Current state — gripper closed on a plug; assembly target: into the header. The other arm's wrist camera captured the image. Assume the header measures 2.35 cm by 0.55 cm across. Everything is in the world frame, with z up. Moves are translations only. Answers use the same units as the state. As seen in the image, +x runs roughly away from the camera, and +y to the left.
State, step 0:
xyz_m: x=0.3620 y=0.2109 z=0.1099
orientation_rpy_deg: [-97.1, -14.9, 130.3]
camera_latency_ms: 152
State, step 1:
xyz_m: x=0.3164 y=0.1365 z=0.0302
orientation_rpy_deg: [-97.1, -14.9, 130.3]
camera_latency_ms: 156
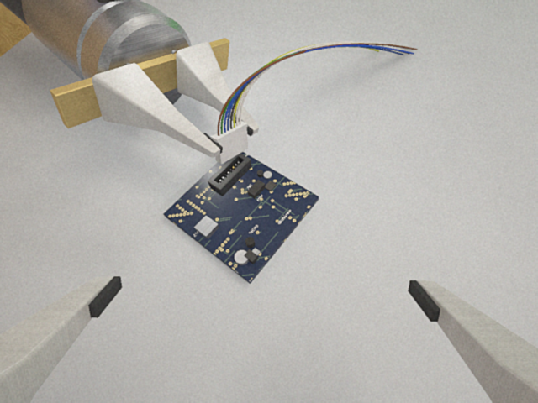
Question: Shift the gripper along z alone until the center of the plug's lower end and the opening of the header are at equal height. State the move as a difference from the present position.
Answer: x=0.0000 y=0.0000 z=-0.0060
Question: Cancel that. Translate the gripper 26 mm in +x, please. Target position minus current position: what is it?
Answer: x=0.0260 y=0.0000 z=0.0000
